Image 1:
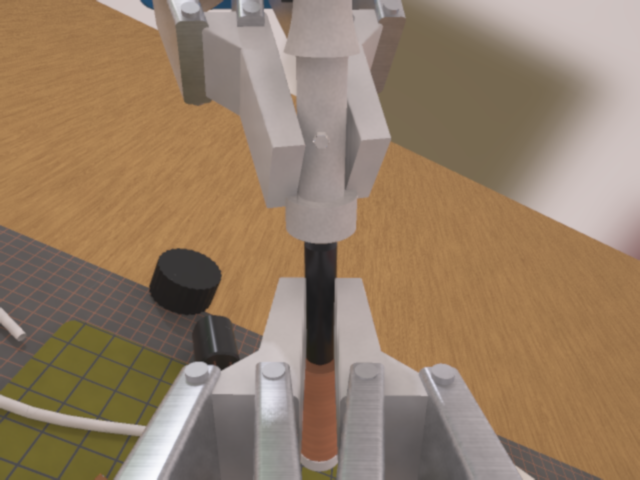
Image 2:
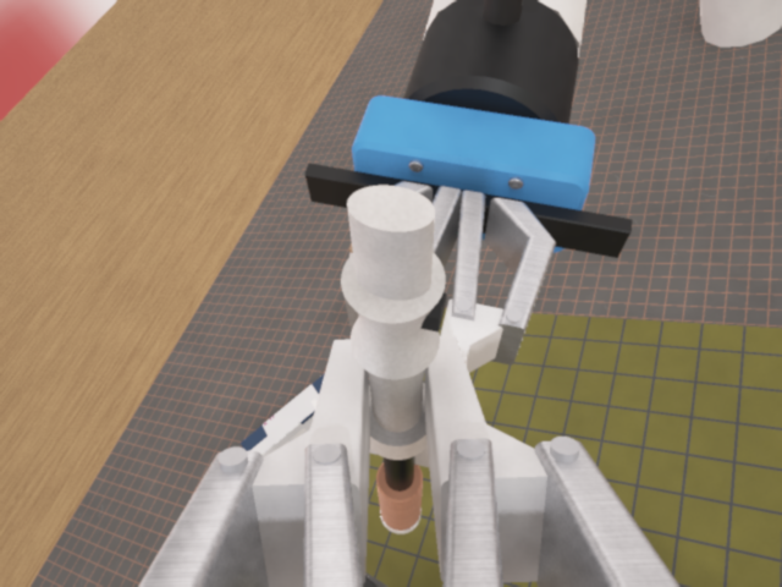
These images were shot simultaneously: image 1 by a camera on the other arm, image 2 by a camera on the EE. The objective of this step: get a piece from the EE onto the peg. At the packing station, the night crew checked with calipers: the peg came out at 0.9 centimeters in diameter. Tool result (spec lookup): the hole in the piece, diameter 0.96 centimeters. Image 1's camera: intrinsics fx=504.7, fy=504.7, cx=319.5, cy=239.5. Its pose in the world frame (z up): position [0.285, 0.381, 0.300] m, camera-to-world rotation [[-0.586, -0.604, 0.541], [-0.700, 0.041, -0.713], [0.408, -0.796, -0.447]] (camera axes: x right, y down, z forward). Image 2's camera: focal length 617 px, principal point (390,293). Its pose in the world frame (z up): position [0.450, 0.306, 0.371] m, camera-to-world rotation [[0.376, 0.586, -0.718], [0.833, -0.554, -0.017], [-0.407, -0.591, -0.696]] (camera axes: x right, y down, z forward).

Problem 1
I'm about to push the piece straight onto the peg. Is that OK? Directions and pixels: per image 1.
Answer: Yes. It's lined up and straight, so slide it straight on.
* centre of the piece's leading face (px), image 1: (320,227)
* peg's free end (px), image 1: (320,238)
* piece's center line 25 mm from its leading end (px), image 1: (321,134)
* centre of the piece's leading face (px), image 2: (397,424)
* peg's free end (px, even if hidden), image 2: (398,428)
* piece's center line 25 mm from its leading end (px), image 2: (396,381)
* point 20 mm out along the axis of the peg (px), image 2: (396,396)
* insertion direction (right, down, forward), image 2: [0.02, 0.55, 0.83]
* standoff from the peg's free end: 3.4 mm
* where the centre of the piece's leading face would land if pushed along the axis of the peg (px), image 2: (398,429)
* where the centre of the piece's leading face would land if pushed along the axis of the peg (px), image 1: (320,238)
